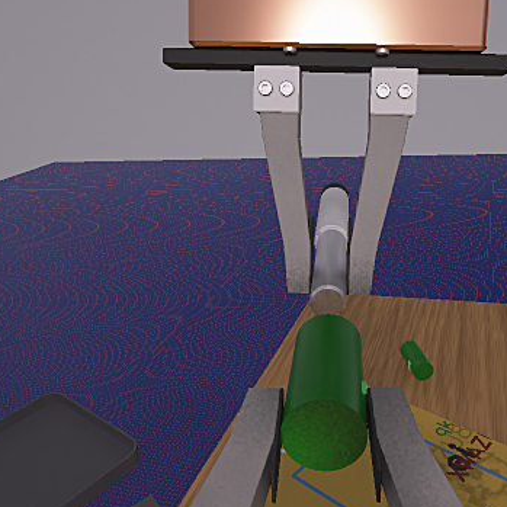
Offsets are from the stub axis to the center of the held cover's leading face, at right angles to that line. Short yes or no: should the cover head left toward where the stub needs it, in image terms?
Yes
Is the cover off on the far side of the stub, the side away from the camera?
Yes
